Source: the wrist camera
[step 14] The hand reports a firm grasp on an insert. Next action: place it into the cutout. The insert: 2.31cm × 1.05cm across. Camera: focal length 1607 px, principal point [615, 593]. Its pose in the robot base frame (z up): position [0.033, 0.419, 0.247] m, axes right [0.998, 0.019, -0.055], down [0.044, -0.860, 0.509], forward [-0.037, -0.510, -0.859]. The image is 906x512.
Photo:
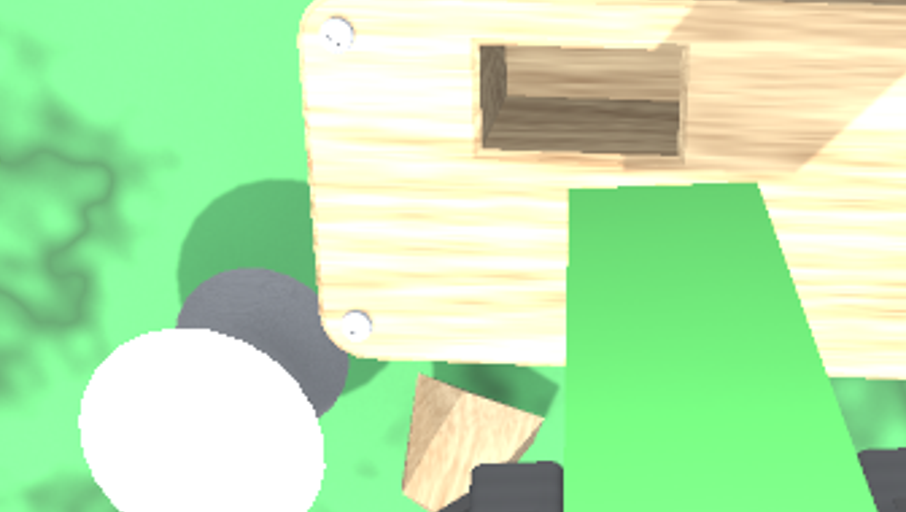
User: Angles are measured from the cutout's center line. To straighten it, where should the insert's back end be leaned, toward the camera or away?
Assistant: It should be leaned away from the camera.
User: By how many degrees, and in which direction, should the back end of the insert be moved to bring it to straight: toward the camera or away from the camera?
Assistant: 2°, away from the camera
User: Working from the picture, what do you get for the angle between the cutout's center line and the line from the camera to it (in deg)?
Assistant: 14°
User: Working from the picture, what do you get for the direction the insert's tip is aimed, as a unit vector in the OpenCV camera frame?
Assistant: [-0.02, -0.49, 0.87]
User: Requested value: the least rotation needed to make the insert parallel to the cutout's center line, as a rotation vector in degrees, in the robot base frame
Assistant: [1, -4, 0]
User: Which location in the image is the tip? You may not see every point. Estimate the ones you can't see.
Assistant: [663, 225]
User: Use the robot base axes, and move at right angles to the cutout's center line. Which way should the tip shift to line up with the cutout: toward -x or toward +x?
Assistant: -x
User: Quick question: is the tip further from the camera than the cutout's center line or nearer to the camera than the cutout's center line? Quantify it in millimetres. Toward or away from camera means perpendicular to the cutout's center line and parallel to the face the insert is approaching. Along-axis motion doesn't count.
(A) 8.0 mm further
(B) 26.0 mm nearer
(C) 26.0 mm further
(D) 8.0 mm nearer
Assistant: A
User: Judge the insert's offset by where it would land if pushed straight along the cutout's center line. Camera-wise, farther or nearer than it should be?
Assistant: Farther
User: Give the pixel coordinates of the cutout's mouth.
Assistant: [579, 102]
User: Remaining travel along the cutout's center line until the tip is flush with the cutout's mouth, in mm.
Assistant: Hard to tell when looking along the axis: about 16 to 39 mm. A look from the side would help.
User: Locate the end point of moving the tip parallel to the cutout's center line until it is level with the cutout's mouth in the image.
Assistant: [667, 181]
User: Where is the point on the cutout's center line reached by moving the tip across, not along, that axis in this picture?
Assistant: [567, 141]
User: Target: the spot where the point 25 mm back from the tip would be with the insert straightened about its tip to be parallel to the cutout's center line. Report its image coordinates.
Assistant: [656, 296]
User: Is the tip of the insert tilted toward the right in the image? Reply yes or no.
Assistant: no
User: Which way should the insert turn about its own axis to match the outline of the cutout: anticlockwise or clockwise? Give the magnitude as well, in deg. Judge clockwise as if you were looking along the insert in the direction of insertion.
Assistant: clockwise, 3°
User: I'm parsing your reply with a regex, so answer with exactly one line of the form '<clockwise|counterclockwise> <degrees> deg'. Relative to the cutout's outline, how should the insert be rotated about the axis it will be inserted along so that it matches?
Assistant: clockwise 3 deg
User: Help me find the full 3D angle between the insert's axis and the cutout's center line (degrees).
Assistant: 4°
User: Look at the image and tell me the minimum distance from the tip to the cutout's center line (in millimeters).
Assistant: 15.6 mm
